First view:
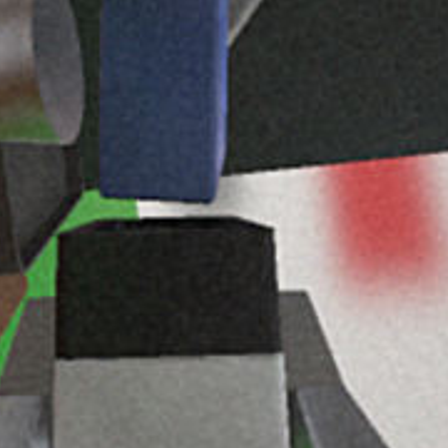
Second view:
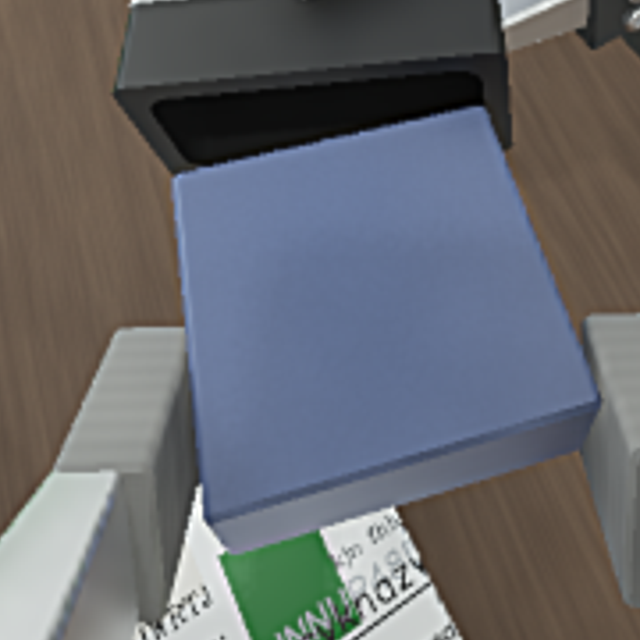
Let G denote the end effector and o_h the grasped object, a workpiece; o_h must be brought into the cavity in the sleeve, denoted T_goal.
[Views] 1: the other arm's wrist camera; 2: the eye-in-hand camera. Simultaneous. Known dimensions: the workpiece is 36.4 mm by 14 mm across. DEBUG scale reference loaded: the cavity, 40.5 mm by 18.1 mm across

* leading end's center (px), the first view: [172, 171]
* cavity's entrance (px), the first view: [164, 222]
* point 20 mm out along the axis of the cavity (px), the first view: [161, 86]
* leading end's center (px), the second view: [335, 168]
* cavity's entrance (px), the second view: [324, 122]
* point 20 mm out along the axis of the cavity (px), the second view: [319, 282]
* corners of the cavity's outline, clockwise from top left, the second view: [142, 100], [481, 68], [489, 142], [190, 168]
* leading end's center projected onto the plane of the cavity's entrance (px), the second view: [336, 115]
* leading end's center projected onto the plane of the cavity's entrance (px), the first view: [174, 222]
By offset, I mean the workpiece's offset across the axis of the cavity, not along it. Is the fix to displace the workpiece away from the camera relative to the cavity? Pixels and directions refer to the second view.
Yes
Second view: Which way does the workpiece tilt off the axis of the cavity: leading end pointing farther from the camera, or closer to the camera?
farther
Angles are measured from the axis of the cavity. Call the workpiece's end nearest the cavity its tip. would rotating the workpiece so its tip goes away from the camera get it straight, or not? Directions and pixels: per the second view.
no
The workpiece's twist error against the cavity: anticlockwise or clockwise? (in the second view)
The twist error is clockwise.
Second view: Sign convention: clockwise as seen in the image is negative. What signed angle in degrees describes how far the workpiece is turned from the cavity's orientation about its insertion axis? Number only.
-8
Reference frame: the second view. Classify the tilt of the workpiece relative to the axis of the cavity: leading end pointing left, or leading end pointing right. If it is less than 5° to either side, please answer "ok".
left
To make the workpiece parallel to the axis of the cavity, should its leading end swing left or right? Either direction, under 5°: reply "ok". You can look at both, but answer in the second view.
right
